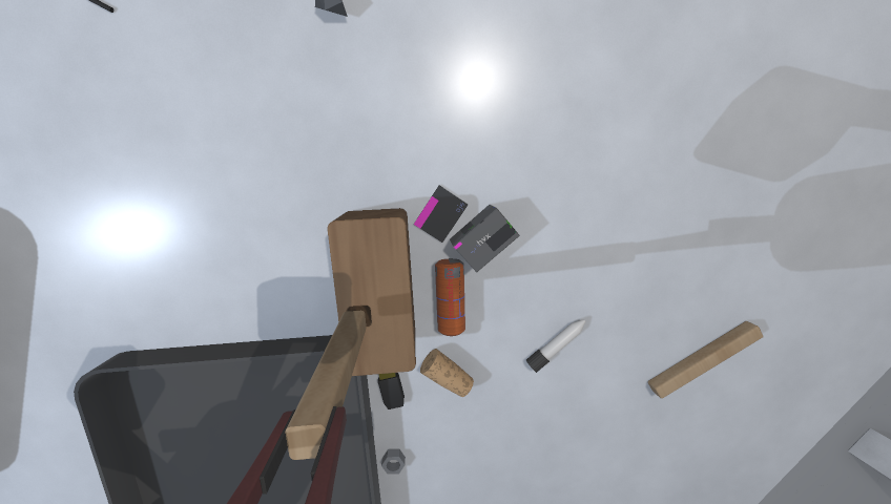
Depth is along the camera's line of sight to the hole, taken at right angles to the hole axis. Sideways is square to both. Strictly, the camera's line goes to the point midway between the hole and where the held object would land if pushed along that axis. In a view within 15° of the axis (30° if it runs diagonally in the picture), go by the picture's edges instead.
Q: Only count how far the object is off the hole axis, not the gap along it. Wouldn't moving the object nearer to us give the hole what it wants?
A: No
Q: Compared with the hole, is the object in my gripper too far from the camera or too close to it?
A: It's too close to the camera.
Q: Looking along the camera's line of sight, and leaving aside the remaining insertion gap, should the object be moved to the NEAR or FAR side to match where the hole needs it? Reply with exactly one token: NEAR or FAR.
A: FAR
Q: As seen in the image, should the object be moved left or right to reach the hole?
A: Right
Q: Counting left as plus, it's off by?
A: 1.8 mm
